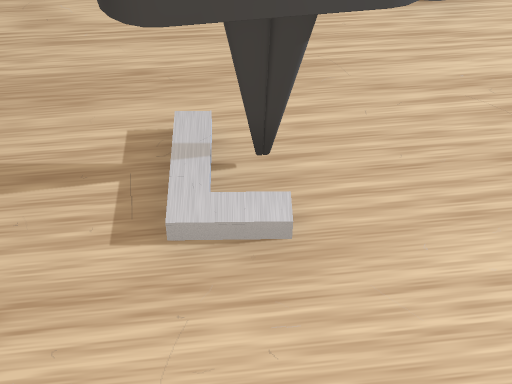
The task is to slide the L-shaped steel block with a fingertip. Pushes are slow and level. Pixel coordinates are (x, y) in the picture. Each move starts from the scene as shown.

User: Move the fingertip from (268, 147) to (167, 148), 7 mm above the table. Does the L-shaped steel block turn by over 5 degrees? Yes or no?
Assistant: Yes

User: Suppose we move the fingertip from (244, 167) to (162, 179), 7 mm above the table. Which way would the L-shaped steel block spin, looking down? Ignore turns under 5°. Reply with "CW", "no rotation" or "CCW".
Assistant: CCW

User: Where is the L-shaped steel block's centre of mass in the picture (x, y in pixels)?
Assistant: (209, 184)
